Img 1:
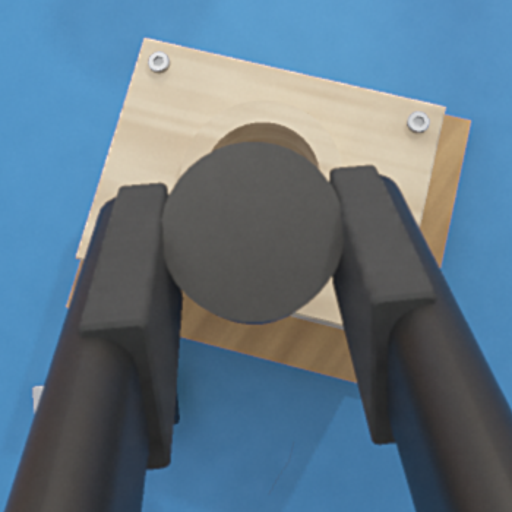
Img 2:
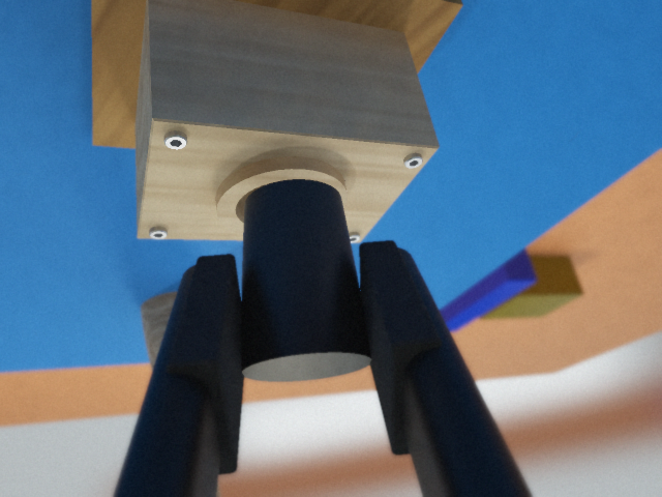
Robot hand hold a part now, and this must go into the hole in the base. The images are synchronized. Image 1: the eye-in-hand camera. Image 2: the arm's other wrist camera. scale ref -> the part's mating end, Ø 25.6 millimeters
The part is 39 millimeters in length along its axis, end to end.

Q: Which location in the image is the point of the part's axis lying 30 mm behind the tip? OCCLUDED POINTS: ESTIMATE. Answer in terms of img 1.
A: [253, 239]
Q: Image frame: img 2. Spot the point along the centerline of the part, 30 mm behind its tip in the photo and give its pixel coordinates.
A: [303, 328]
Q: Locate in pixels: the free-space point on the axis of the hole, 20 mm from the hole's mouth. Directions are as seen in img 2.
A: [293, 272]
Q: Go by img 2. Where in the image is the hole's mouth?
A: [283, 207]
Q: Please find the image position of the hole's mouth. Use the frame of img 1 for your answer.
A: [261, 178]
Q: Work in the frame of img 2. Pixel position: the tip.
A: [293, 204]
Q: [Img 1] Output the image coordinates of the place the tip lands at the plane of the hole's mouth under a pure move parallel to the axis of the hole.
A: [259, 270]
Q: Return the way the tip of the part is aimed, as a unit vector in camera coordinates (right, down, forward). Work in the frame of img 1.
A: [-0.04, 0.26, 0.96]
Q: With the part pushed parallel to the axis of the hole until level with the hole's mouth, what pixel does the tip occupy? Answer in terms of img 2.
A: [286, 164]
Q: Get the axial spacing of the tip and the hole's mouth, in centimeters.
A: 1.1 cm
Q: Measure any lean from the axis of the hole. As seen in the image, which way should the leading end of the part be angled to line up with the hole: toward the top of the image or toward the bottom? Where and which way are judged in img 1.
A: top
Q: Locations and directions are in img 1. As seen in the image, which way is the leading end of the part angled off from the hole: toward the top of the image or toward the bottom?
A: bottom
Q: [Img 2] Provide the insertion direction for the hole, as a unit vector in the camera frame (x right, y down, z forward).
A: [-0.17, -0.89, 0.43]
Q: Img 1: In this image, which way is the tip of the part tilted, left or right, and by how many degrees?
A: Left, 3 degrees
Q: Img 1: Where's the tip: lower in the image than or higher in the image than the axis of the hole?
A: Lower
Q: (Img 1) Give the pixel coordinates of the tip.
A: [256, 265]
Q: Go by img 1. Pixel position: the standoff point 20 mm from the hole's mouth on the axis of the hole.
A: [255, 156]
